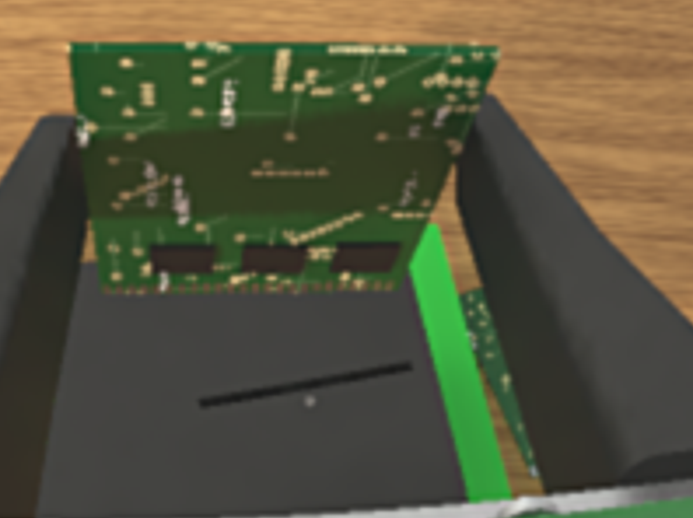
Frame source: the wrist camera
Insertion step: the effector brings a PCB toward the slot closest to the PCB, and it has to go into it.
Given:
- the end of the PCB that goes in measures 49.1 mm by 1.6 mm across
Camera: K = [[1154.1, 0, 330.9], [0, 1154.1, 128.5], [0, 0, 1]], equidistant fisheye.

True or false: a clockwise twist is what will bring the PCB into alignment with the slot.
False
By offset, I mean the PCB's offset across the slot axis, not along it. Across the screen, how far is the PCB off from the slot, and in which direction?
12.0 mm to the left
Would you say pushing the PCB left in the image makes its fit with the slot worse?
Yes
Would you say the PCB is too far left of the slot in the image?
Yes
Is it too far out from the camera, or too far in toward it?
Too far in toward the camera, 8.8 mm.
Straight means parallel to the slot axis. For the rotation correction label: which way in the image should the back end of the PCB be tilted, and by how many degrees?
Left, 3°
